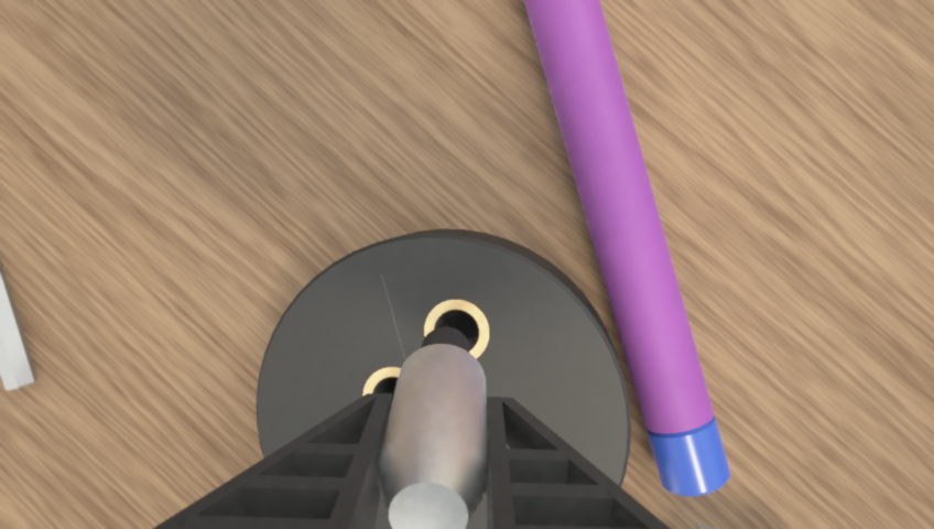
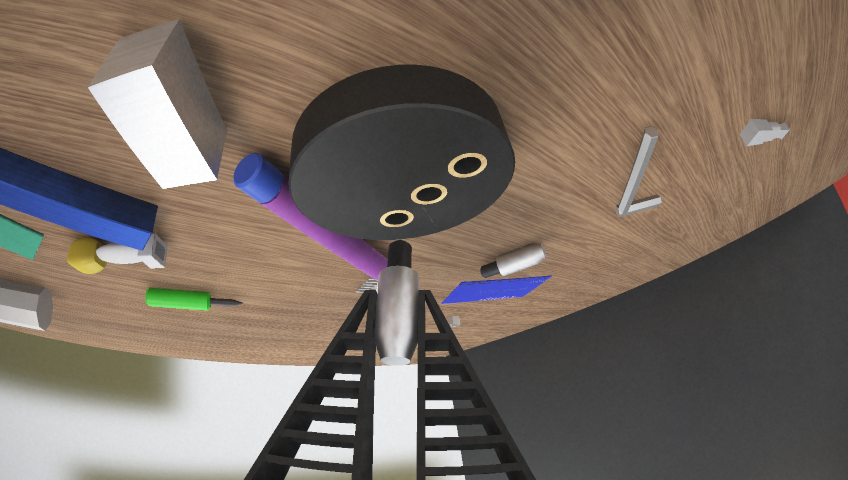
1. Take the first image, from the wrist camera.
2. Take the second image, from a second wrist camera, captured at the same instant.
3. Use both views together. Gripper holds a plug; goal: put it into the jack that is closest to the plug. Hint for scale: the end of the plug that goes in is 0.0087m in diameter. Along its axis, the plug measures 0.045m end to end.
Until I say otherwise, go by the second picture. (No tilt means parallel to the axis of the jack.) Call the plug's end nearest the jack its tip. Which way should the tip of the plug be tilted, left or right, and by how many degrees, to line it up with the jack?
Left, 8 degrees

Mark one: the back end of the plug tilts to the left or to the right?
left

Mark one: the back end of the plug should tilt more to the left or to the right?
right

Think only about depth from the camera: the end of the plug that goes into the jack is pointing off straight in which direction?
Away from the camera

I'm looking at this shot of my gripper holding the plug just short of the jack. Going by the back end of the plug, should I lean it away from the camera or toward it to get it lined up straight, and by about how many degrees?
Away from the camera, 12°

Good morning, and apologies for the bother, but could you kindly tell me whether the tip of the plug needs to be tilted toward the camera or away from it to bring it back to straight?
Toward
